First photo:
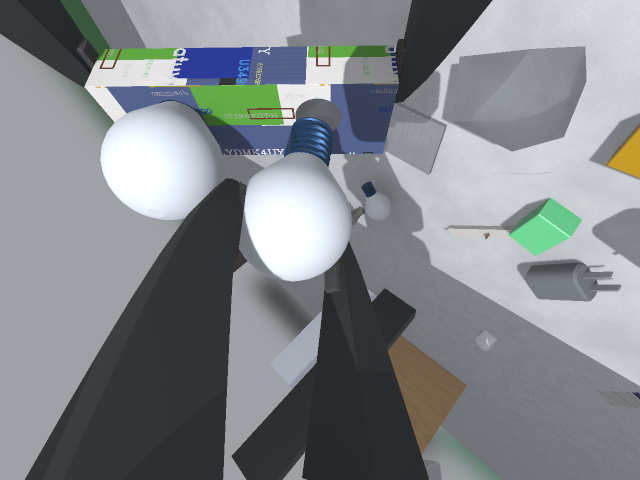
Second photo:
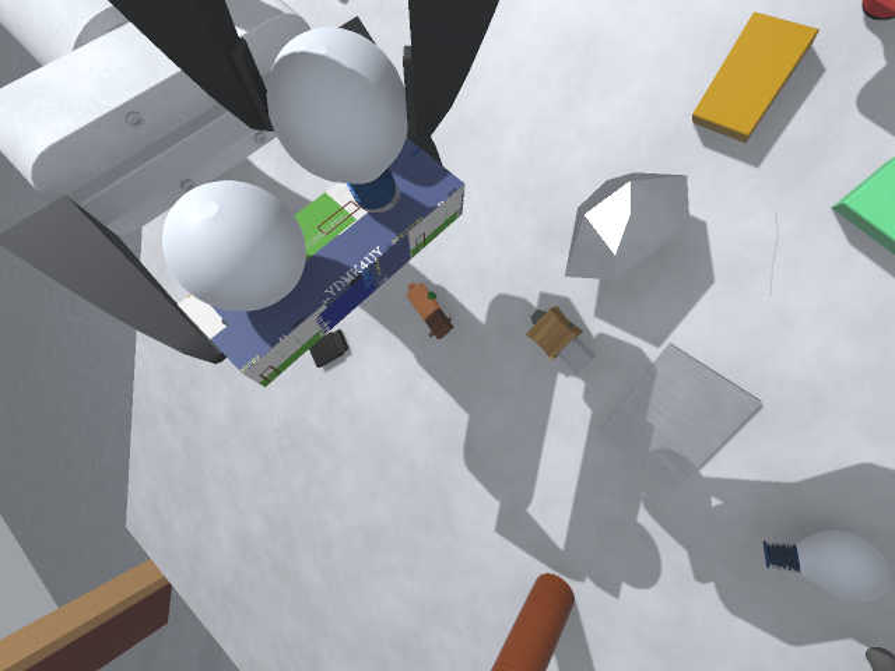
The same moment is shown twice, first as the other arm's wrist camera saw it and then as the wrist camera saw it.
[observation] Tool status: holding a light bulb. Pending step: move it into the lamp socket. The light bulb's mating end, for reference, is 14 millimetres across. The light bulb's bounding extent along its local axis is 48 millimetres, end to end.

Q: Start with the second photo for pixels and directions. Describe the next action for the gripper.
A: Tilt the light bulb's tail end 7° to the right and 4° further from the camera, pivoting on its leading end. Move the light bulb 0.5 mm to the right and 2.5 mm further from the camera. Then push it straight in.
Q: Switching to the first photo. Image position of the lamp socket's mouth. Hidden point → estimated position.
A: [318, 117]
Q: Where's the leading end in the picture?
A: [312, 133]
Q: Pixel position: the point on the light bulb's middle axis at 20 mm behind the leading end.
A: [301, 184]
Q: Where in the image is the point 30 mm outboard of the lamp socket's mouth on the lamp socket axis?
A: [316, 198]
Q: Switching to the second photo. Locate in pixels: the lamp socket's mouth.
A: [377, 193]
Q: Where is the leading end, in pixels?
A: [374, 190]
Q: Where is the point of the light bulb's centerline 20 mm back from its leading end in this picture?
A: [356, 146]
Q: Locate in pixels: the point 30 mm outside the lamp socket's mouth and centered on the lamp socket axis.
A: [361, 116]
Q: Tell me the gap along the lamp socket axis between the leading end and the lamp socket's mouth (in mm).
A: 4.6
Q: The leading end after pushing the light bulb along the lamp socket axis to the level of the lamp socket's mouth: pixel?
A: [376, 200]
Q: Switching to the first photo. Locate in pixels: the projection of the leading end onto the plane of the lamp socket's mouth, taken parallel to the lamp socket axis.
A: [312, 122]
